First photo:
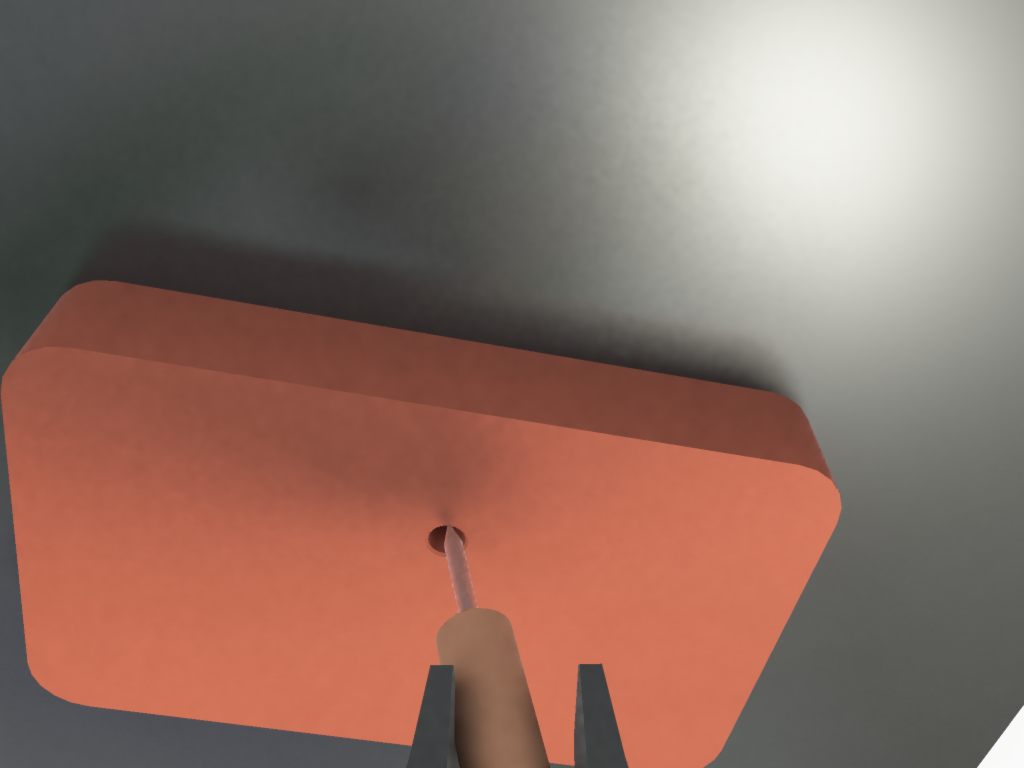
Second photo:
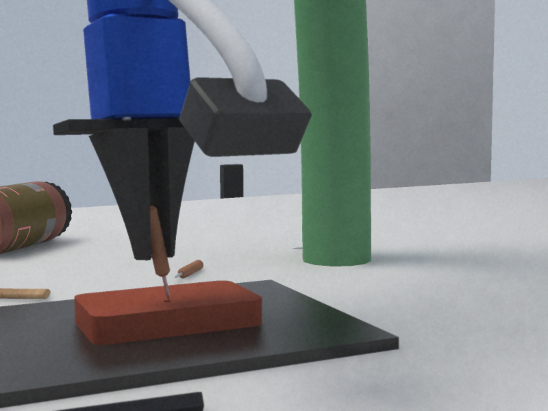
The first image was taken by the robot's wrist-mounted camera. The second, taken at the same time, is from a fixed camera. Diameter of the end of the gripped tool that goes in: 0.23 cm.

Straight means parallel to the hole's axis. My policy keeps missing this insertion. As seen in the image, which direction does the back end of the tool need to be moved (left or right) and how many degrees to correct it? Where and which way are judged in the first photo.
Left, 12 degrees
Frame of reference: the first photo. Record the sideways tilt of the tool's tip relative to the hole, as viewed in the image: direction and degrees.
Left, 12°
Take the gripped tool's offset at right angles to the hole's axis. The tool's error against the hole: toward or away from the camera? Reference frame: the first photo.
Toward
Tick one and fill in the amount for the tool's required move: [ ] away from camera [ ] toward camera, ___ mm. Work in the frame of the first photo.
Away from camera, 2.9 mm
